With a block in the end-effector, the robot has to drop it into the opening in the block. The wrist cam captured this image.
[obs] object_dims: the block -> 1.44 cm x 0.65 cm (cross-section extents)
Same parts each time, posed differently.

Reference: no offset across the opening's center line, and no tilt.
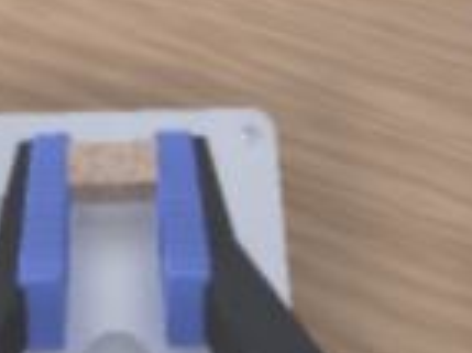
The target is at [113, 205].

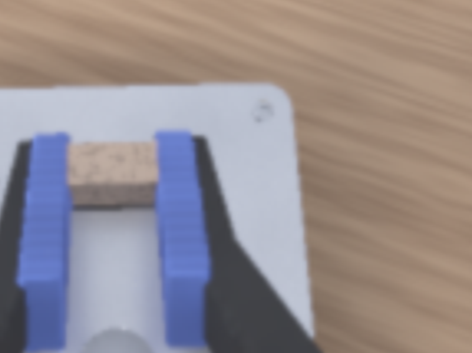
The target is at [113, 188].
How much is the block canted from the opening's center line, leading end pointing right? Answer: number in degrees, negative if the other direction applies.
0.0

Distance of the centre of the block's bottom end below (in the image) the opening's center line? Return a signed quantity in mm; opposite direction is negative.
-0.2

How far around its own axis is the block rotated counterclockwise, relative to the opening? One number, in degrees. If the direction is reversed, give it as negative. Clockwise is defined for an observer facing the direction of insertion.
0.0

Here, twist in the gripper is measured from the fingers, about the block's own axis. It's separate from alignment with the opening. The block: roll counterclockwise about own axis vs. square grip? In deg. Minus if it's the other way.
0.0

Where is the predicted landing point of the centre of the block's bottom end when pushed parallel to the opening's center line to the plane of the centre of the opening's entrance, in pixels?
[113, 187]

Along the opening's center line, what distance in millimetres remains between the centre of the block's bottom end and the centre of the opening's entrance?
Hard to tell from nearly end-on: about 0 to 18 mm. A look from the side would help.

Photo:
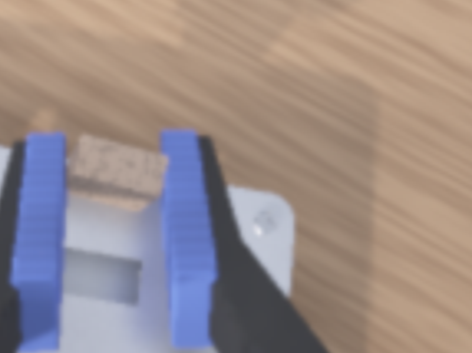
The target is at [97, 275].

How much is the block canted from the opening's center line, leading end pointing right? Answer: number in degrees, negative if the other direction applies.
-4.3

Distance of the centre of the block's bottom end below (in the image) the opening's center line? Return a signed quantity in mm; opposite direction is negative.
-15.4

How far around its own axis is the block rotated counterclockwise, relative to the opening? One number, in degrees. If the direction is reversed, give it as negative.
-4.3

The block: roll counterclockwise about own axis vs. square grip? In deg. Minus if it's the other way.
-14.6

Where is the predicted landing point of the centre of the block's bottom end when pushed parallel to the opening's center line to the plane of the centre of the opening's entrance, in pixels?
[102, 184]

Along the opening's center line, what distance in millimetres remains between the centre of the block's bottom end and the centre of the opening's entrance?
Hard to tell from nearly end-on: about 0 to 16 mm. A look from the side would help.
